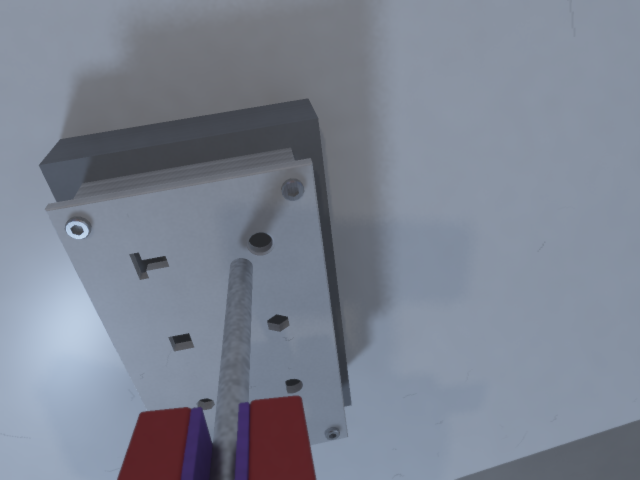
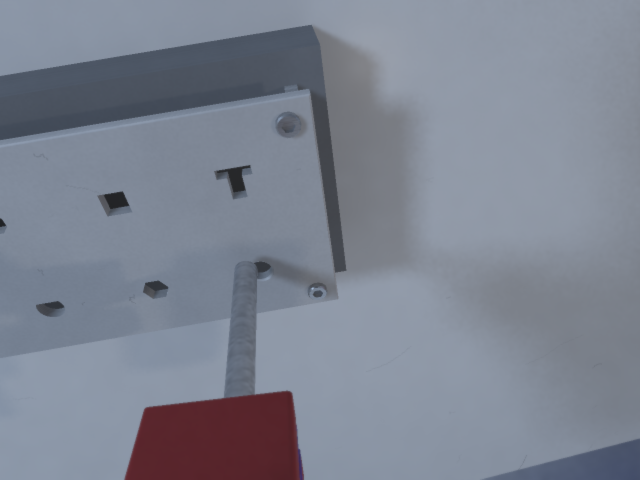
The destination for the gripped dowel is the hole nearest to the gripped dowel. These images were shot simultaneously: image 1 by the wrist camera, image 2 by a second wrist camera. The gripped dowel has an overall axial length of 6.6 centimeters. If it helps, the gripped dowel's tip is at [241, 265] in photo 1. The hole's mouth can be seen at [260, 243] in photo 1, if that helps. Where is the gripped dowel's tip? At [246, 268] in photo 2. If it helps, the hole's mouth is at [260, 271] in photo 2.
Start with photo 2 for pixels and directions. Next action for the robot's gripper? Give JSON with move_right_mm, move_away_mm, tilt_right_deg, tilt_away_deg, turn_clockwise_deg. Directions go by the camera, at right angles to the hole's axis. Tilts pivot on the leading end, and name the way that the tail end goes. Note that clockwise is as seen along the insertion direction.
{"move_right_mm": 3.6, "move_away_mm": 4.9, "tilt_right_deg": 2, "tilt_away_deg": 4, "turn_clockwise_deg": 0}
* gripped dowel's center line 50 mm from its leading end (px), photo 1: [228, 461]
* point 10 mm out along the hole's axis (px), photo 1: [263, 267]
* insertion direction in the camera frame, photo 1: [-0.16, -0.53, 0.83]
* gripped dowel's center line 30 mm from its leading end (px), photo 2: [241, 364]
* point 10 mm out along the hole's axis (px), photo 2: [261, 299]
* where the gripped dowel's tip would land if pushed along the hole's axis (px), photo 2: [246, 257]
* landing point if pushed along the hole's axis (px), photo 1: [241, 256]

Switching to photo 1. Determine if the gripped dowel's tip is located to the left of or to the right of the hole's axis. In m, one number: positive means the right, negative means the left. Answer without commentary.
-0.0051
